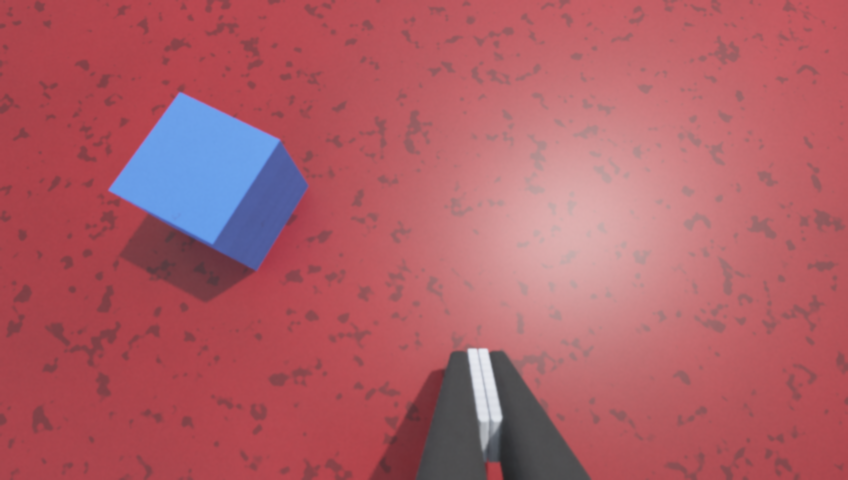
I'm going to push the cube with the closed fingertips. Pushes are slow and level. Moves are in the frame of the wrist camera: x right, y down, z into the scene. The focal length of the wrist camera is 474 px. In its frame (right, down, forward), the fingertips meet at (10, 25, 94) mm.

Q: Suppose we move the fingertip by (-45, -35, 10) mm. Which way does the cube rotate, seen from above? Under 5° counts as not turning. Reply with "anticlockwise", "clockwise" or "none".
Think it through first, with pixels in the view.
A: The push goes from (476, 367) to (266, 196).
In the view, it goes mostly left.
The center of mass is at (221, 187). Projected to the push's height, it's at (229, 195).
The push's line passes above the center of mass.
Pushing left, above the center of mass, turns it counterclockwise.
Answer: anticlockwise

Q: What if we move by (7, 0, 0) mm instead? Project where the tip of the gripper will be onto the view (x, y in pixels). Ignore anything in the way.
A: (511, 367)
